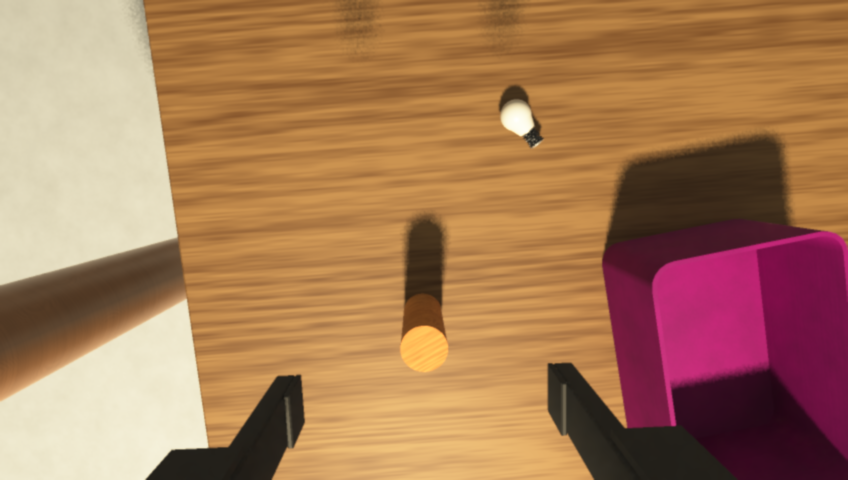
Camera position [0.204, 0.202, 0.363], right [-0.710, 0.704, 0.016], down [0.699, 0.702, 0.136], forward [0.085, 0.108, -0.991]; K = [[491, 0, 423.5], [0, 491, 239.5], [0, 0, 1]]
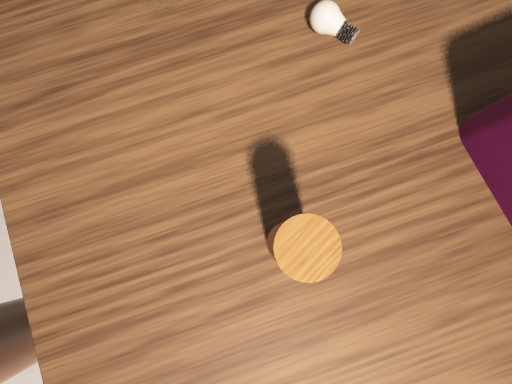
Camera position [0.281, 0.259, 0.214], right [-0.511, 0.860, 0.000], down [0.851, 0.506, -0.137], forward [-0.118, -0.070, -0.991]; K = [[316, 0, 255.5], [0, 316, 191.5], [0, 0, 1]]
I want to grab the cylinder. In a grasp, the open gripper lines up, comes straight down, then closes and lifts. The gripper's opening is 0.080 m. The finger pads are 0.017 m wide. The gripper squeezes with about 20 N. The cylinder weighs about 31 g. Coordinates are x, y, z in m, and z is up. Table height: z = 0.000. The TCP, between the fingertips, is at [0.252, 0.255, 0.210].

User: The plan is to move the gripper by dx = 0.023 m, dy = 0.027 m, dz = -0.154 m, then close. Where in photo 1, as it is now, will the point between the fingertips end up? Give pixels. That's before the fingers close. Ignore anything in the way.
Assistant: [425, 338]

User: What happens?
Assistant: It's held firmly, and lifts cleanly.

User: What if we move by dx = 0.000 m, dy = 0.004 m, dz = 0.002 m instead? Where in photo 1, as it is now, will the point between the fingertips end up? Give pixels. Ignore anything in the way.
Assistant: [435, 405]

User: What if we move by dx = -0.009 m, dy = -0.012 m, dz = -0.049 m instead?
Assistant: [418, 308]
